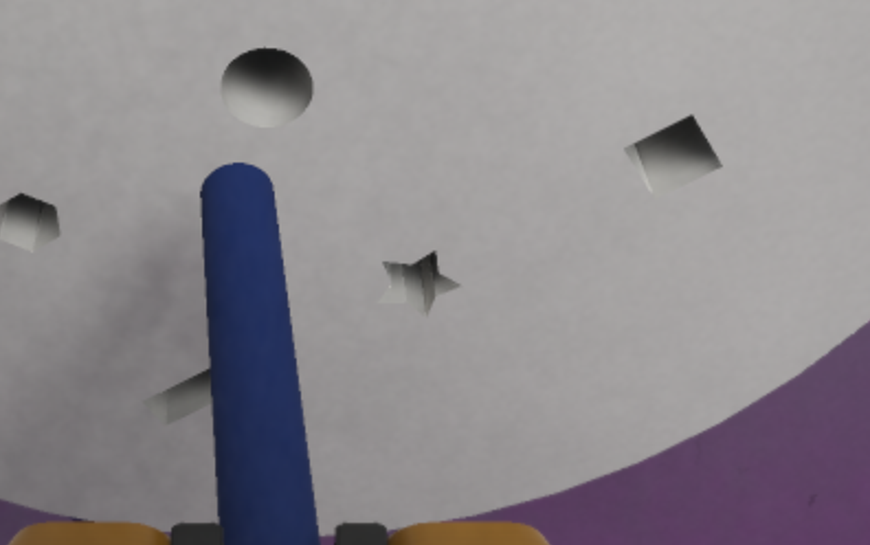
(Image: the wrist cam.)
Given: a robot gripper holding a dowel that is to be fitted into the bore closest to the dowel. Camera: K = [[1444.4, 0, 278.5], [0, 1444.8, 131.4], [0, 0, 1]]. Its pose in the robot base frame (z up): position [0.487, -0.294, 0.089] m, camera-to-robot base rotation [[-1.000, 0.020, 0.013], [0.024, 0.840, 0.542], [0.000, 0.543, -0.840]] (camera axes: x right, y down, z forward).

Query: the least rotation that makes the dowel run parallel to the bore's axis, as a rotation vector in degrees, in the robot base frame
[-1, 4, 0]
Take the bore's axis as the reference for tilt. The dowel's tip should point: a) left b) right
b
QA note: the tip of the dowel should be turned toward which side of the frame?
Right
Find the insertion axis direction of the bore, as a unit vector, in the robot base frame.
[0.00, 0.00, -1.00]
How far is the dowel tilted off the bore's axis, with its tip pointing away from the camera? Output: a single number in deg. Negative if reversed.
1
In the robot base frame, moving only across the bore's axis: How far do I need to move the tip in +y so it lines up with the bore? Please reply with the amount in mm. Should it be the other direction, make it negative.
-2.9
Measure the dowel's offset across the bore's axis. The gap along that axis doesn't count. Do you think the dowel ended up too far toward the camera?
No
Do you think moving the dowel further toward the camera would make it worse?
No
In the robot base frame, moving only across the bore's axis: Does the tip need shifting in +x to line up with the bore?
No
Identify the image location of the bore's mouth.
[266, 88]
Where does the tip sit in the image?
[236, 189]
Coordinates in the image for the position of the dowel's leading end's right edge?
[266, 189]
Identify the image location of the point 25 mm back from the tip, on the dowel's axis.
[263, 475]
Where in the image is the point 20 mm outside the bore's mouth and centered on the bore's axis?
[264, 274]
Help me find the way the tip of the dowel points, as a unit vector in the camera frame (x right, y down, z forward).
[-0.08, -0.53, 0.84]
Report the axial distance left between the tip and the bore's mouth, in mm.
7.7 mm
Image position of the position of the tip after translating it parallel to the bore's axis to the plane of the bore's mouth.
[239, 124]
